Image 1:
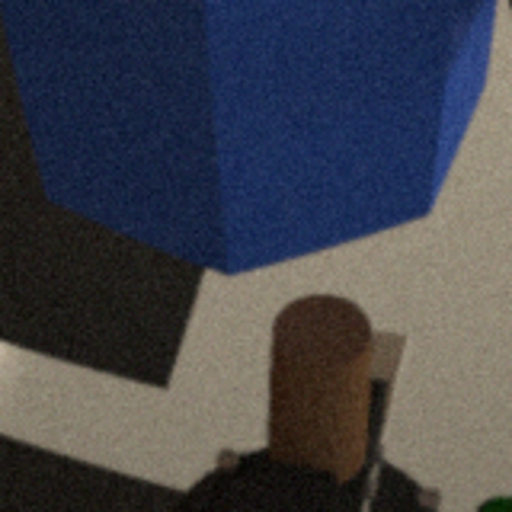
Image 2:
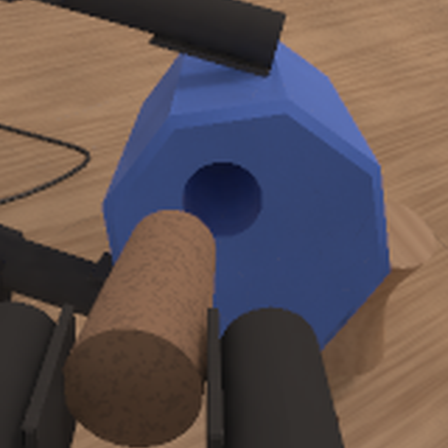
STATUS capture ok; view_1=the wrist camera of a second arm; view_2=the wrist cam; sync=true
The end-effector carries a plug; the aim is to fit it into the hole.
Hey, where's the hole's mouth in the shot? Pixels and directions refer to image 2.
(222, 200)
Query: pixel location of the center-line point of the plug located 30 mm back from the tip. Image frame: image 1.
(317, 435)
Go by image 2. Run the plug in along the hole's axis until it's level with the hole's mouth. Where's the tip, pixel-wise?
(182, 181)
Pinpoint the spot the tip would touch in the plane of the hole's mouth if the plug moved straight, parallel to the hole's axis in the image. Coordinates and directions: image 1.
(324, 191)
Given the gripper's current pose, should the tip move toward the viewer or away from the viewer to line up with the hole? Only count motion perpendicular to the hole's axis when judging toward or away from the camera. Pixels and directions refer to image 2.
Away
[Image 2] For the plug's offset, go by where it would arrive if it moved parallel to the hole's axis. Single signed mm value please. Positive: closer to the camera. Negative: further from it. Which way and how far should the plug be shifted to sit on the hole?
-2.7
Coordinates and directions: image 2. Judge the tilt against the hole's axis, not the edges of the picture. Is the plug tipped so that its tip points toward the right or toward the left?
Its tip points toward the right.
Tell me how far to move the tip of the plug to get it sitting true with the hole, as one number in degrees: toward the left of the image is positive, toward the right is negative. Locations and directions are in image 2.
3°
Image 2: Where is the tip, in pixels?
(172, 250)
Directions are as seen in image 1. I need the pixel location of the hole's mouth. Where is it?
(310, 140)
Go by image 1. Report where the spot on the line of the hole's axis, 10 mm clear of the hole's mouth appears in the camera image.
(310, 196)
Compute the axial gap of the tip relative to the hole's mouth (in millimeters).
28.9 mm
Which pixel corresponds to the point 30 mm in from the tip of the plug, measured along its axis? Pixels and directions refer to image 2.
(138, 365)
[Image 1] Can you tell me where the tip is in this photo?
(321, 330)
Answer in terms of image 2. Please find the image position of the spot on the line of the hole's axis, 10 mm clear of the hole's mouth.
(222, 221)
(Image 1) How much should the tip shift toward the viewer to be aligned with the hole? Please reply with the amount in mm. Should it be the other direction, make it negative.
-7.0
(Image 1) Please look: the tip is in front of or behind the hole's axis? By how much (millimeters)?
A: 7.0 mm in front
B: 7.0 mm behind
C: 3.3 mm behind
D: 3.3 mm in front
A
